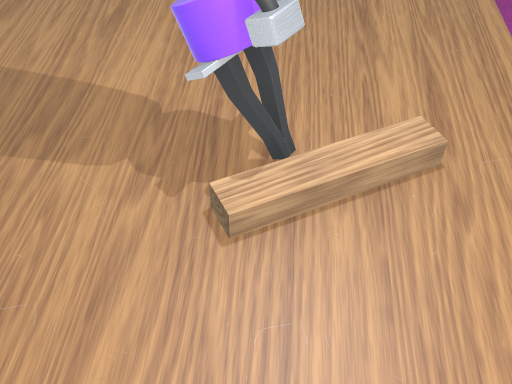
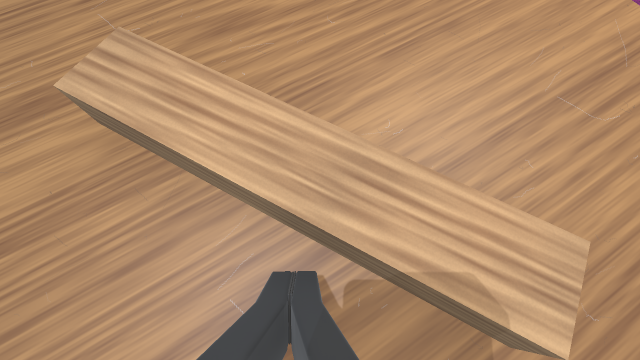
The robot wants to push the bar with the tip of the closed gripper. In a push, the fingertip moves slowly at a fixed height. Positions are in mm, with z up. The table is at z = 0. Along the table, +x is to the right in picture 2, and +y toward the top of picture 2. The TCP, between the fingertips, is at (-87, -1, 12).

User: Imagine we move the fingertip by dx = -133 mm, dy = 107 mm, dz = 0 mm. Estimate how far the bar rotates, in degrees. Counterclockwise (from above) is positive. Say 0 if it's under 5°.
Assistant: 0
